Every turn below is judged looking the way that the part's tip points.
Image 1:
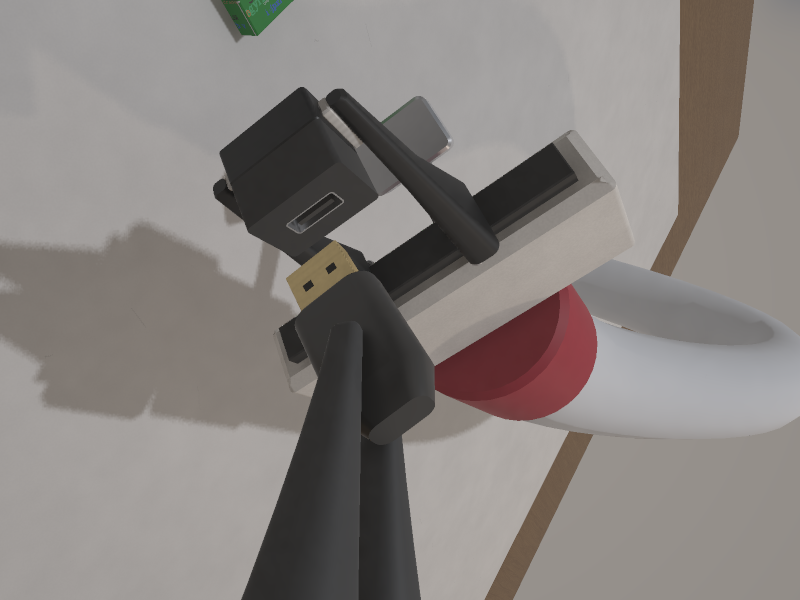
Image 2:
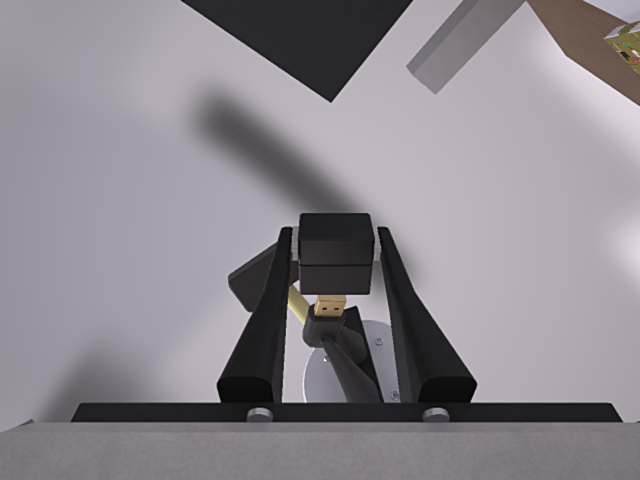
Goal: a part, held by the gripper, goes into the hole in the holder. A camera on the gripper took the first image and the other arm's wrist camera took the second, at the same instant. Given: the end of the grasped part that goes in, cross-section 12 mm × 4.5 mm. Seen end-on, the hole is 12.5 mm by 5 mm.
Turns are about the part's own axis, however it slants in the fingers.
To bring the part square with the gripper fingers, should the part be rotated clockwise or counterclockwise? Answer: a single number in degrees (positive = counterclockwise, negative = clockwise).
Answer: -5
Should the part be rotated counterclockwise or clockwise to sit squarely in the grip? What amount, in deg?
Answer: 5 deg clockwise
